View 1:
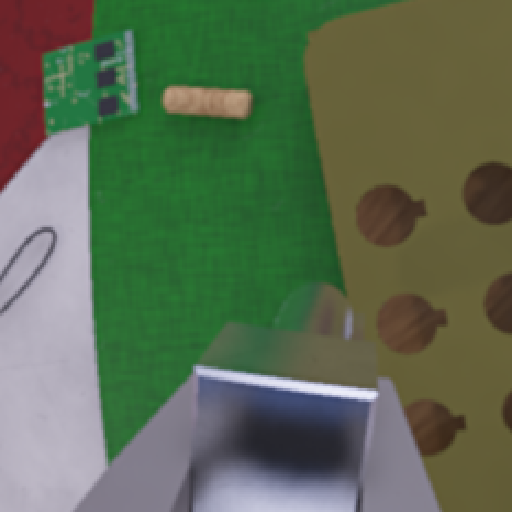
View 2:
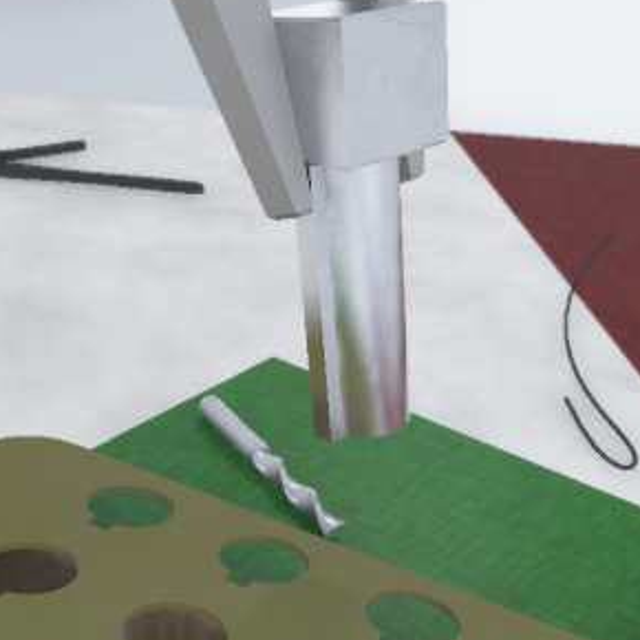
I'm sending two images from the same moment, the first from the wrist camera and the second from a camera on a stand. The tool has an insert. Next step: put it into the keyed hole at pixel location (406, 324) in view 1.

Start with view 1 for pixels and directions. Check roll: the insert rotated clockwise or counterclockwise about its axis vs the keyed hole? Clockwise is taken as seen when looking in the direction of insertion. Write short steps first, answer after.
Across its tip, its midline runs from (276,311) to (357,321)
Matched to the keyed hole, that would run from (277,324) to (356,308)
So it's rolled about 19° clockwise
Answer: clockwise
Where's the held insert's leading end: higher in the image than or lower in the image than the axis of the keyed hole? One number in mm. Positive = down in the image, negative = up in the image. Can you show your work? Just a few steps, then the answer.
Tip at (317,316), keyed hole at (406,324)
Gap along the axis ≈ 36.0 mm
Pushed straight in, it lands at (341,305)
Its miss has a component of 17.3 px up in the image
Scale that way ≈ 2.62 px/mm
Offset = 17.3 / 2.62 = 6.6 mm
Answer: -6.6
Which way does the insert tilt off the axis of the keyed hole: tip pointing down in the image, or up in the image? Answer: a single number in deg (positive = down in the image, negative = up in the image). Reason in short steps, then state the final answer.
Tip at (317,316)
50 mm back along its center line: (301,371)
If it were straight, that would be at (264,340)
The difference has a component of 30.6 px down in the image
At about 3.94 px/mm, that's 30.6 / 3.94 = 7.8 mm
Its back end leans asin(7.8 / 50) = 9° that way, so its tip points up in the image
Answer: -9
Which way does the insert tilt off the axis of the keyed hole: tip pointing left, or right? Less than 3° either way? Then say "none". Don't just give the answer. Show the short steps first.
Tip at (317,316)
50 mm back along its center line: (301,371)
If it were straight, that would be at (264,340)
The difference has a component of 35.2 px right
At about 3.81 px/mm, that's 35.2 / 3.81 = 9.2 mm
Its back end leans asin(9.2 / 50) = 11° that way, so its tip points left
Answer: left
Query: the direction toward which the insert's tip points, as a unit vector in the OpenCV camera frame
[0.02, -0.15, 0.99]
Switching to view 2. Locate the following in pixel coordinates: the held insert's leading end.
(364,418)
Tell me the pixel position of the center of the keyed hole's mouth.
(264,558)
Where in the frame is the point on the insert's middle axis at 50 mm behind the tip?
(352,225)
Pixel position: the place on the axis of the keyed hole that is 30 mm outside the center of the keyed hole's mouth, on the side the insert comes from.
(281,453)
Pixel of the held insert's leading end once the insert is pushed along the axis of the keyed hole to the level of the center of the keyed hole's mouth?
(341,539)
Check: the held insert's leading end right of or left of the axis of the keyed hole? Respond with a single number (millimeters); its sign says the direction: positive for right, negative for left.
+19.0
